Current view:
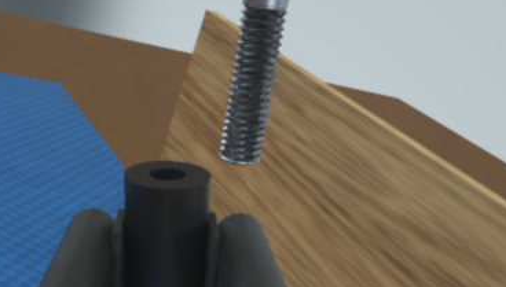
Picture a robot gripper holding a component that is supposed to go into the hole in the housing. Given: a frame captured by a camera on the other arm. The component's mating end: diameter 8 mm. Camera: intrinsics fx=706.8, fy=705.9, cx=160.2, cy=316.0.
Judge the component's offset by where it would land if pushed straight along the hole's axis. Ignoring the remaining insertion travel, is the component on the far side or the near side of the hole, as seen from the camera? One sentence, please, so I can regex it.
It is on the near side.
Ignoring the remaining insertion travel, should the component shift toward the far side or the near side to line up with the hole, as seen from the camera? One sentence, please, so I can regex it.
It should shift toward the far side.
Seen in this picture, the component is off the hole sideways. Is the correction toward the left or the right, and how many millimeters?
Toward the left, 14.4 mm
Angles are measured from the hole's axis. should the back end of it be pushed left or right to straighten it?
left
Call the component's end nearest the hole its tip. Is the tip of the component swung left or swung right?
It's swung left.
